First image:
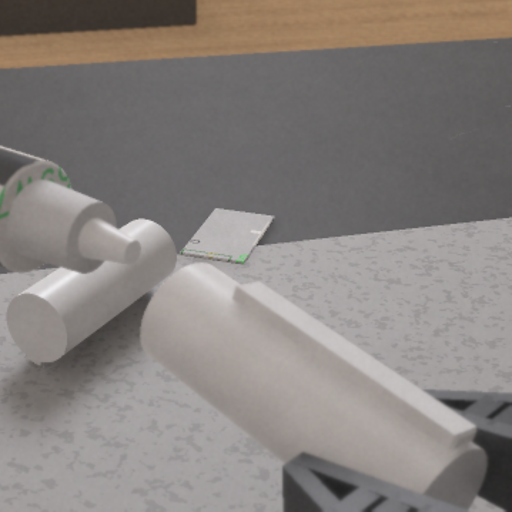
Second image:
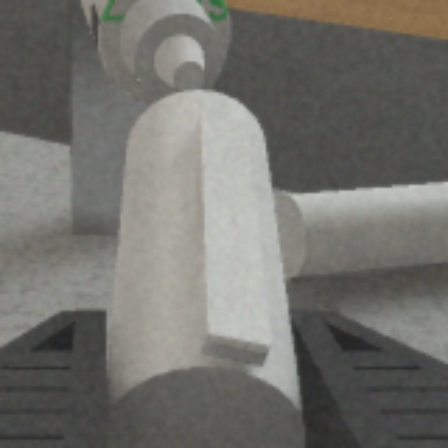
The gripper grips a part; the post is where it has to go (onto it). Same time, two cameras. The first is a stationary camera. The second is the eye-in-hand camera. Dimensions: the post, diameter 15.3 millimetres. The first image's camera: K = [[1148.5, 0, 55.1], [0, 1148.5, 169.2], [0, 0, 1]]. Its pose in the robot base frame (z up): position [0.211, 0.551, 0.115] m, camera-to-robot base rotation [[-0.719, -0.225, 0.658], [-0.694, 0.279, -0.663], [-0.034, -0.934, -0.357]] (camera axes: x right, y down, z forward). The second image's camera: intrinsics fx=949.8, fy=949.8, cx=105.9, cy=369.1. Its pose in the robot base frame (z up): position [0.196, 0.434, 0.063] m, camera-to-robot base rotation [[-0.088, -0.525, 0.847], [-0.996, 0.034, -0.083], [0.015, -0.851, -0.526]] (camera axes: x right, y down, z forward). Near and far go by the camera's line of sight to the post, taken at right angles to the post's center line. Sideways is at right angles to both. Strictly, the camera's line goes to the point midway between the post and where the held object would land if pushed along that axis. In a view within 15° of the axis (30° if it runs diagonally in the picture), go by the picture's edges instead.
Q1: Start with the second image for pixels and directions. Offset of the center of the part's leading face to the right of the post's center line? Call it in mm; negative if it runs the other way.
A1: -4.4
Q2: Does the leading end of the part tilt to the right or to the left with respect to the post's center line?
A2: Right
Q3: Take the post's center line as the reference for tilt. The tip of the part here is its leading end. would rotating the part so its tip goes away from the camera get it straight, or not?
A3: yes
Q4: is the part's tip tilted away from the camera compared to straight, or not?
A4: no
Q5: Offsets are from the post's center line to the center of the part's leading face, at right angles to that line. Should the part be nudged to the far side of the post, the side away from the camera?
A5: No
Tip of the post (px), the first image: x=132, y=252
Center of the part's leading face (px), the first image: x=180, y=310
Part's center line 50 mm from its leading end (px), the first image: x=413, y=482
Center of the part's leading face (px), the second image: x=195, y=154
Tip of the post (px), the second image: x=189, y=77
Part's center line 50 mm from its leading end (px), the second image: x=201, y=402
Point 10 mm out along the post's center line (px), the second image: x=201, y=97
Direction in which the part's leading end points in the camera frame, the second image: [0.06, -0.66, 0.75]
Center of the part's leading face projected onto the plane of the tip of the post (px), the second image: x=182, y=129
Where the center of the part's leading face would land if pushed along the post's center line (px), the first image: x=131, y=291
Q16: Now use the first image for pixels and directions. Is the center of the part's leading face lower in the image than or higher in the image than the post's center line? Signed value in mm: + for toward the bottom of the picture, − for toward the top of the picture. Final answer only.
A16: +6.7
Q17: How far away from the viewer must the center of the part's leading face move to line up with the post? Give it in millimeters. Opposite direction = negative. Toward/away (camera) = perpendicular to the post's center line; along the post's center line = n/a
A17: -3.7
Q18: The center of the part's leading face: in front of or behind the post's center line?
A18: Behind
